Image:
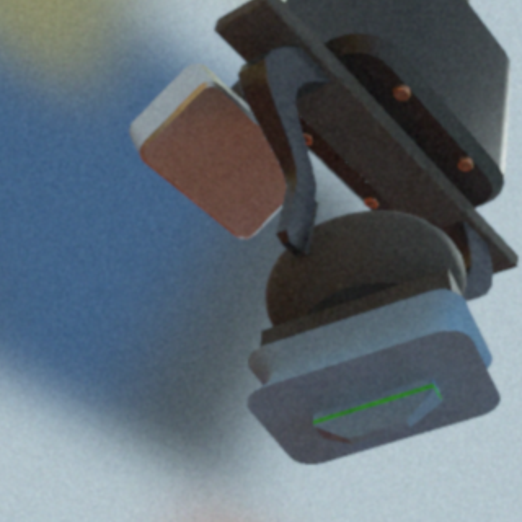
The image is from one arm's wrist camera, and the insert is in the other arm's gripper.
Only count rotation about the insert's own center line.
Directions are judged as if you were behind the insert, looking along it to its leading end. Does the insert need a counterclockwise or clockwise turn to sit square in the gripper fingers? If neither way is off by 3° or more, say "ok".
Clockwise
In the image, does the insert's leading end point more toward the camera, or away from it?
Toward
